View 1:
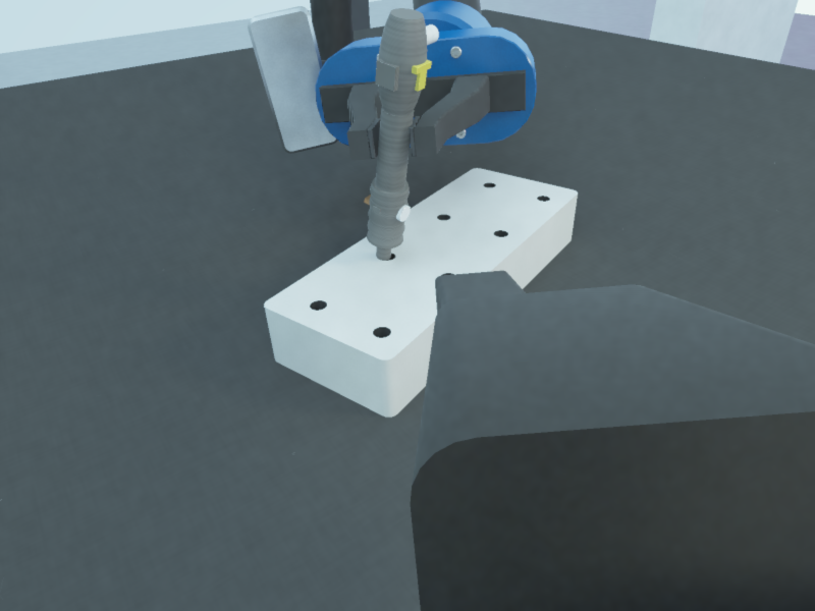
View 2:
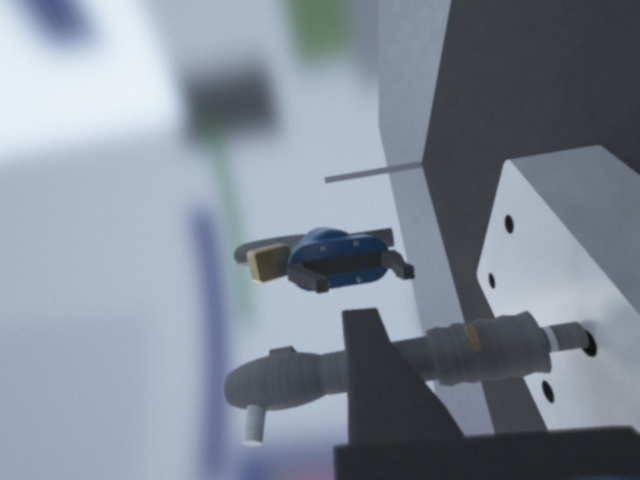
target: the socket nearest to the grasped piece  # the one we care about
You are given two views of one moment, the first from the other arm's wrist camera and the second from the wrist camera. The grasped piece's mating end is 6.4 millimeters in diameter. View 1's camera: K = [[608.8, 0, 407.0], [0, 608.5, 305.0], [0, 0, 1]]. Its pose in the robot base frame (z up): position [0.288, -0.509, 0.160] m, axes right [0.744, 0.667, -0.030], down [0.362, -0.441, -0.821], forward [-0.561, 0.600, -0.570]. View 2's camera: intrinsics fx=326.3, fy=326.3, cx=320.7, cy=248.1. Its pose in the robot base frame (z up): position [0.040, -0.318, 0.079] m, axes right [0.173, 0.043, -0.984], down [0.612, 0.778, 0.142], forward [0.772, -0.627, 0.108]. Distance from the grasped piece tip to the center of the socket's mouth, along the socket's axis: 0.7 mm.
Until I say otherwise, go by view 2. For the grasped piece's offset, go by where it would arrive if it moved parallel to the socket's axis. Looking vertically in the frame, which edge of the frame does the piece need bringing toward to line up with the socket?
The bottom edge
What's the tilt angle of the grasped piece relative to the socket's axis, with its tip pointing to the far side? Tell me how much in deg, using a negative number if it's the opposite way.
-10.6
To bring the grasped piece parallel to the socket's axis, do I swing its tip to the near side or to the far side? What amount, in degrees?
10.6° to the far side
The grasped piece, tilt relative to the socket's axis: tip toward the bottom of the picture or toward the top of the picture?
Up
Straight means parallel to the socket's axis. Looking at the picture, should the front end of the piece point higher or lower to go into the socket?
lower
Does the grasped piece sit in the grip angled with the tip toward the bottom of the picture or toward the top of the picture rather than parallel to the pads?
Up
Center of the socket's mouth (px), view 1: x=388, y=256
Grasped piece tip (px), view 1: x=383, y=256
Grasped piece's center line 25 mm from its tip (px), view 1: x=388, y=207
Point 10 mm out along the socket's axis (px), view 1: x=386, y=236
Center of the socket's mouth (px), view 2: x=587, y=342
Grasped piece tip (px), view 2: x=581, y=334
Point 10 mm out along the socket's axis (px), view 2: x=543, y=347
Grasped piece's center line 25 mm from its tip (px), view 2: x=474, y=350
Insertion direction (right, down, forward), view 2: [0.98, -0.14, -0.11]
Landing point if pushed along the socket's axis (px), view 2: x=584, y=333
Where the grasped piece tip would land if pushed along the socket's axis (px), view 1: x=383, y=257
